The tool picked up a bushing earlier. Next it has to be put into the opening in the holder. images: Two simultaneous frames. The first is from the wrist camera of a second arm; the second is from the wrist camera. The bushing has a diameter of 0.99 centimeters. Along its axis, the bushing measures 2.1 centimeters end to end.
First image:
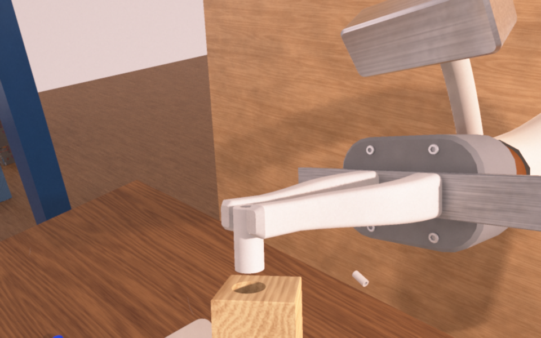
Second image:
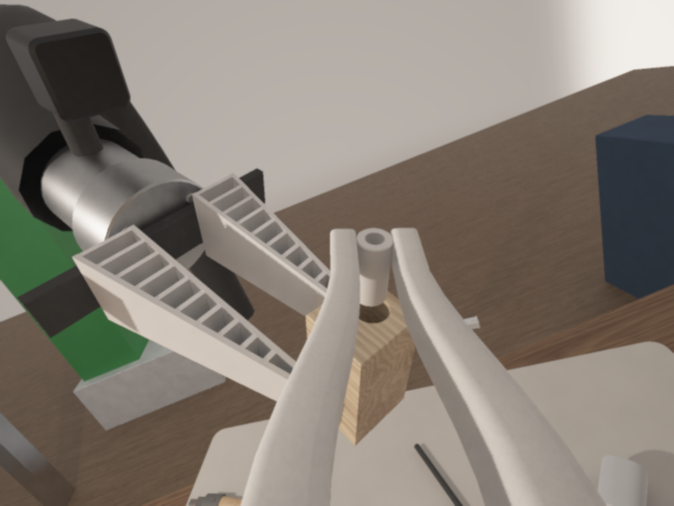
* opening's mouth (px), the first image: (248,287)
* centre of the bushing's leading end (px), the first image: (249,268)
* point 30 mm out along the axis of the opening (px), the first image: (246,199)
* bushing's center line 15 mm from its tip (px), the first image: (248,224)
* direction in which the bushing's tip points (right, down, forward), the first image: [0.03, 1.00, 0.06]
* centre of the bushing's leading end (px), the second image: (370,294)
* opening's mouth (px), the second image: (371,308)
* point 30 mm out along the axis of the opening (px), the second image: (378,232)
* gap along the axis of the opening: 6.6 mm
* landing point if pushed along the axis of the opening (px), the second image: (368,308)
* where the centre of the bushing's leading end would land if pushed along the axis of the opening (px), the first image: (250,287)
